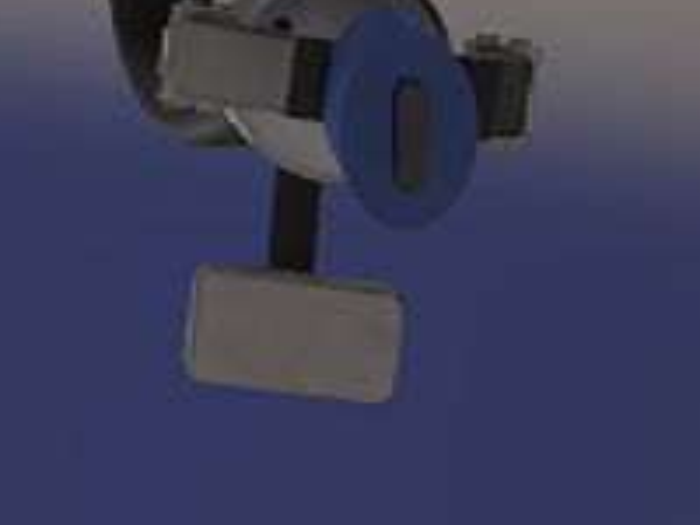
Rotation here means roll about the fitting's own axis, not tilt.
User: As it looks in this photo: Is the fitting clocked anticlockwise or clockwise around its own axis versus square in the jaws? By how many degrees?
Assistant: anticlockwise, 9°
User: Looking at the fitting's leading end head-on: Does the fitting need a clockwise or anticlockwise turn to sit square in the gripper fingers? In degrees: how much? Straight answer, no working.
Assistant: clockwise, 9°
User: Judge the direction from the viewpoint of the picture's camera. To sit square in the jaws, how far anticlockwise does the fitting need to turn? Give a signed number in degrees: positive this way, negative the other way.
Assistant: -9
